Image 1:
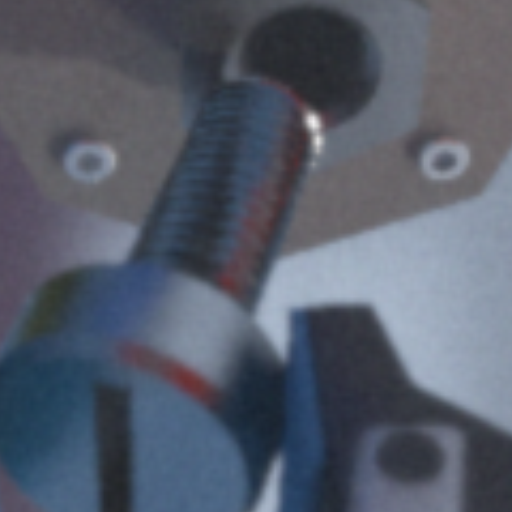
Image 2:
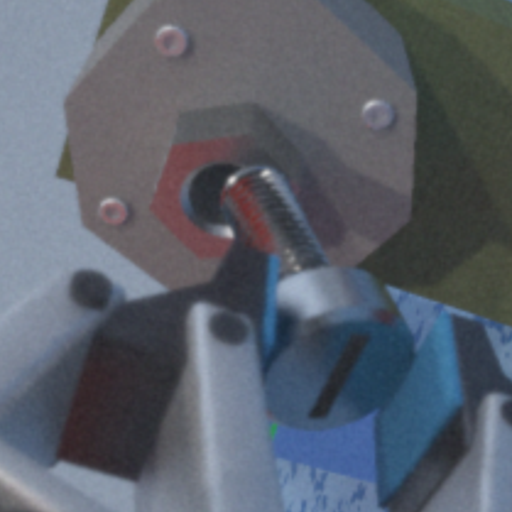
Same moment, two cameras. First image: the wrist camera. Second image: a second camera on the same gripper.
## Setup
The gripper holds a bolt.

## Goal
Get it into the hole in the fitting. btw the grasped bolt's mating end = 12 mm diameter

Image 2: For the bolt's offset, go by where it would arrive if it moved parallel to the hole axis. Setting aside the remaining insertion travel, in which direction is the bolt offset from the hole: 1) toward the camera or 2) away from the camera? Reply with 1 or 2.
1

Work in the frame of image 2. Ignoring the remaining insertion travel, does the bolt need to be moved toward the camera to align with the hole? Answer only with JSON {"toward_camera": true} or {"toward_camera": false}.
{"toward_camera": false}

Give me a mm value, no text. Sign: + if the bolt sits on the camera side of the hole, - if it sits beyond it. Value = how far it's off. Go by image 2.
3.3

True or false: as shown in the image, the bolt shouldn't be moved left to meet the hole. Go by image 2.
False

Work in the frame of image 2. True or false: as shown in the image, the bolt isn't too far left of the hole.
True

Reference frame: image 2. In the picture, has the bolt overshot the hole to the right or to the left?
It has overshot to the right.

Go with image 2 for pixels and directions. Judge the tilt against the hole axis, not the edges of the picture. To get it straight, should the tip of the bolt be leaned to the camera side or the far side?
Lean it 4° to the far side.

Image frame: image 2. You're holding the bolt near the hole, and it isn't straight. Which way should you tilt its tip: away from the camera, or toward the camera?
away

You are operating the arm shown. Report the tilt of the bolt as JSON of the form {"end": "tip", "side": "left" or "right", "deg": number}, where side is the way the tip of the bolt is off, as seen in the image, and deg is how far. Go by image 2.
{"end": "tip", "side": "left", "deg": 18}

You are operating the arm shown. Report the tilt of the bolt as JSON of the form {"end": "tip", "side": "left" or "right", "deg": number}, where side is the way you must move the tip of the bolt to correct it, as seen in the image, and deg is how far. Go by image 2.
{"end": "tip", "side": "right", "deg": 18}

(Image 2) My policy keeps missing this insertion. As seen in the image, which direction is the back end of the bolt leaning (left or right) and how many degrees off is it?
Right, 18 degrees
